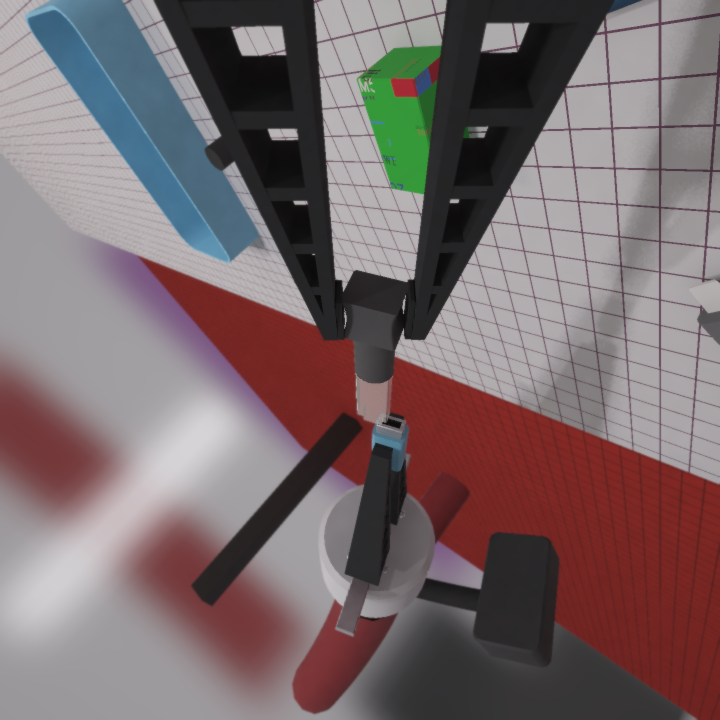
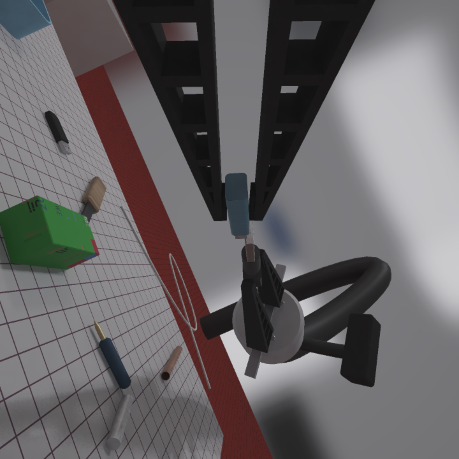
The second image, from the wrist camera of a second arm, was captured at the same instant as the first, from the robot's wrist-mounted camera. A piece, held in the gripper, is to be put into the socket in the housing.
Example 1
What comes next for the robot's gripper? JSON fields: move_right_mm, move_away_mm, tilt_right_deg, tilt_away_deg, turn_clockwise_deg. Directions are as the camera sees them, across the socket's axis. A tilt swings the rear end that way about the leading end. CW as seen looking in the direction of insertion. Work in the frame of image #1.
{"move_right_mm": 7.0, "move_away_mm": 1.6, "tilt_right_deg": 0, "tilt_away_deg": 0, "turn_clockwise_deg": 0}
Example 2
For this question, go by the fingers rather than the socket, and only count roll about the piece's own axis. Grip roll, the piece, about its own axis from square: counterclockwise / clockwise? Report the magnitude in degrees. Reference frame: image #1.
19° clockwise
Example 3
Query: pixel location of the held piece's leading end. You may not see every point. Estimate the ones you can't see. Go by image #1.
(373, 419)
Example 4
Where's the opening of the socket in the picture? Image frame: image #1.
(391, 422)
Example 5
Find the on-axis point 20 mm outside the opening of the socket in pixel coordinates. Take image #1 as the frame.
(393, 396)
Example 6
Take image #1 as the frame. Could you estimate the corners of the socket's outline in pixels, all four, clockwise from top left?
(383, 416), (401, 422), (399, 428), (380, 422)
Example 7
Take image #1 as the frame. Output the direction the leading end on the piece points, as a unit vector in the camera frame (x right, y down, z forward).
[0.02, 0.58, 0.82]
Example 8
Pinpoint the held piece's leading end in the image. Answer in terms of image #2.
(248, 223)
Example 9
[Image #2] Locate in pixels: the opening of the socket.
(241, 229)
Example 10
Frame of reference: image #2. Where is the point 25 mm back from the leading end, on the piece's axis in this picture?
(249, 245)
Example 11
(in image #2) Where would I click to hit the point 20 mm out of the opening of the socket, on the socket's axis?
(243, 248)
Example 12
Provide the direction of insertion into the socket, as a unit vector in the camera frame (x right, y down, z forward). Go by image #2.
[-0.09, -0.50, -0.86]
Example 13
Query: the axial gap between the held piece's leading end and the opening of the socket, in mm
4
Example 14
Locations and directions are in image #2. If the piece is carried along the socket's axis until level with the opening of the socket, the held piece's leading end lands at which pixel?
(247, 218)
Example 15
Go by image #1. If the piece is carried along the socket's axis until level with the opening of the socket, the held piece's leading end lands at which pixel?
(373, 425)
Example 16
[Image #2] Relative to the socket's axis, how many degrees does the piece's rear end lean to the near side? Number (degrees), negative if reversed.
0
